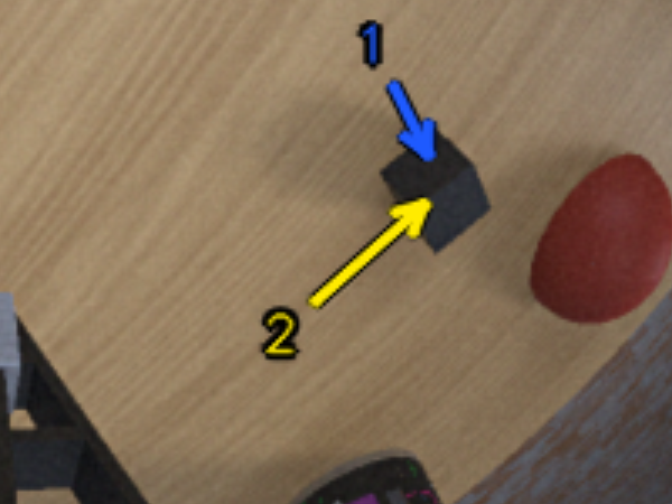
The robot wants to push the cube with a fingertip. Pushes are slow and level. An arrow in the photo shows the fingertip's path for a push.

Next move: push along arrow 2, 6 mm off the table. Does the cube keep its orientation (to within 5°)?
No
